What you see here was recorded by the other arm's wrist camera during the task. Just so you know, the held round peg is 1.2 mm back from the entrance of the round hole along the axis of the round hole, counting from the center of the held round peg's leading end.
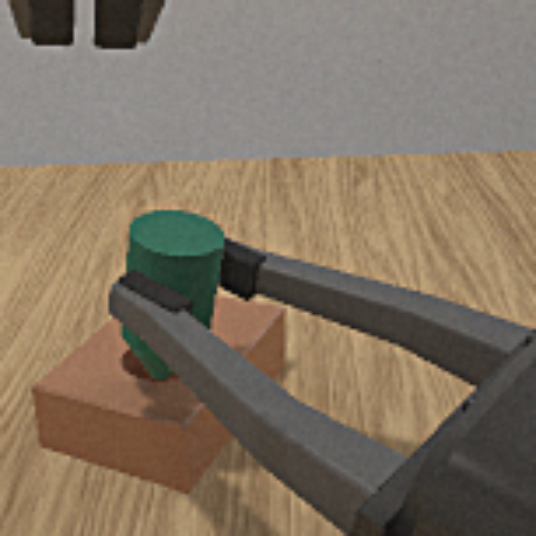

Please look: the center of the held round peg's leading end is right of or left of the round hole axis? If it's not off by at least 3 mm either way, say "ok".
ok

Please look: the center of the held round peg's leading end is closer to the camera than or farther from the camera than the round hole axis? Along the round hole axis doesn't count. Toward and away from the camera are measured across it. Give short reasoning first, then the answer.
Tip at [159, 374], round hole at [162, 358]
Gap along the axis ≈ 1.2 mm
Pushed straight in, it lands at [160, 378]
Its miss has a component of 19.3 px closer to the camera
Scale that way ≈ 1.64 px/mm
Offset = 19.3 / 1.64 = 11.8 mm
So: Closer

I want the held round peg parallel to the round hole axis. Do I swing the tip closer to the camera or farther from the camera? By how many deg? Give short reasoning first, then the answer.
If it were straight, the held round peg would be seen about 58° from end-on
It's seen about 52° from end-on
Its tail end leans 58 - 52 = 6° closer to the camera, so its tip points farther from the camera
So: Closer, 6°

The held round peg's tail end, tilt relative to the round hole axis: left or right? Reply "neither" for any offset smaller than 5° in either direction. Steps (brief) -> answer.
Tip at [159, 374]
50 mm back along its center line: [176, 236]
If it were straight, that would be at [148, 228]
The difference has a component of 26.8 px right
At about 3.47 px/mm, that's 26.8 / 3.47 = 7.7 mm
Its tail end leans asin(7.7 / 50) = 9° that way, so its tip points left
So: Right

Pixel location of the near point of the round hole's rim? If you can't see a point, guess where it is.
[164, 381]

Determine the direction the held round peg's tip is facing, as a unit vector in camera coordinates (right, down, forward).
[-0.05, 0.87, 0.49]

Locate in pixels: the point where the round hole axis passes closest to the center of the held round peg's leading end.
[162, 355]
